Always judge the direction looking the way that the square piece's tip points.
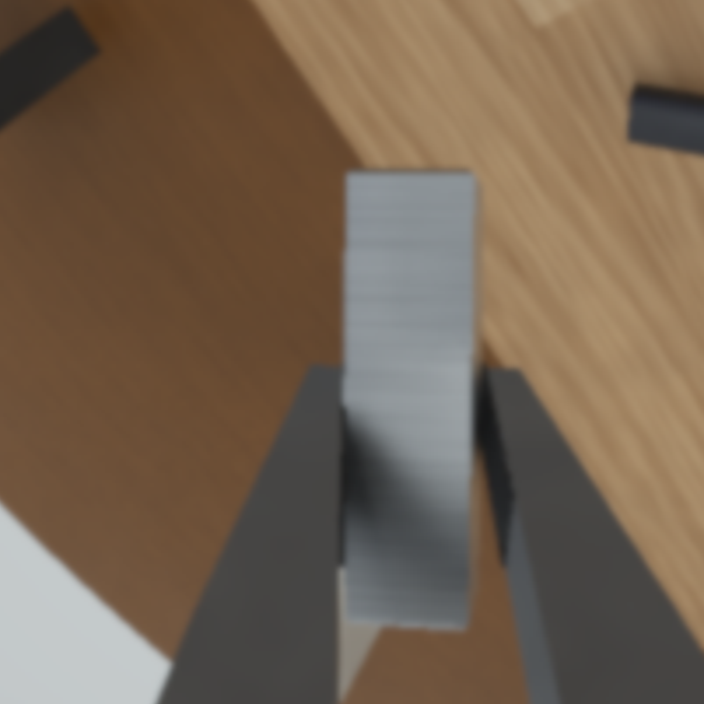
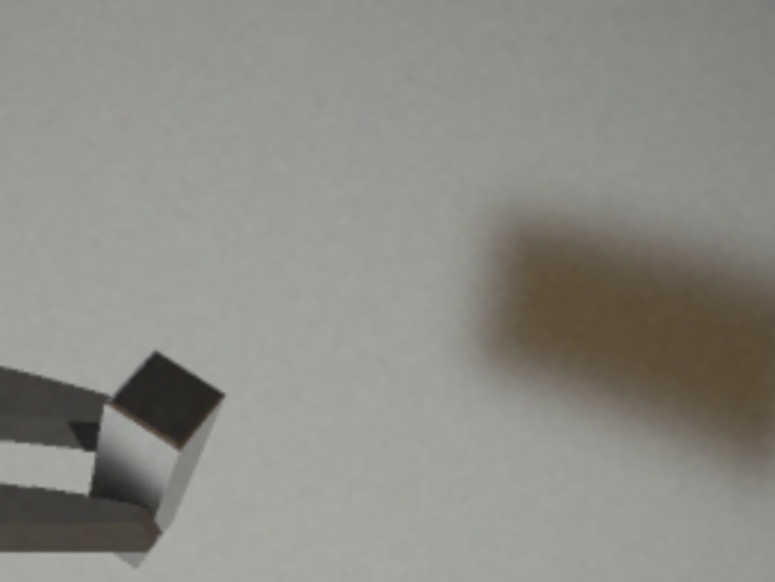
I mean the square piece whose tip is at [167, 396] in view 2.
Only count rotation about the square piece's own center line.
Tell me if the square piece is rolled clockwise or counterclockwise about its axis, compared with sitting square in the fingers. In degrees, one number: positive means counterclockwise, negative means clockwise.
12
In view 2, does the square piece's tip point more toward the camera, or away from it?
Toward
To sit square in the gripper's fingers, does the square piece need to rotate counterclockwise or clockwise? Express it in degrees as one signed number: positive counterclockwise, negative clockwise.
-12
